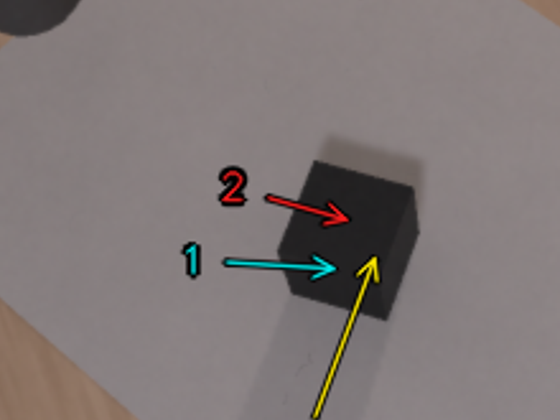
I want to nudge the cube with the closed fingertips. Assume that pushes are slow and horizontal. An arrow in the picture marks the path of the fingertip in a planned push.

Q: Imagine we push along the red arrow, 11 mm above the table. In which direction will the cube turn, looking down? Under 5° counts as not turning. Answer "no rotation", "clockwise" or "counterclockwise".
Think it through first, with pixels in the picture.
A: The push goes from (268, 197) to (346, 219).
In the picture, it goes mostly right.
The center of mass is at (351, 241). Projected to the push's height, it's at (352, 249).
The push's line passes above the center of mass.
Pushing right, above the center of mass, turns it clockwise.
Answer: clockwise
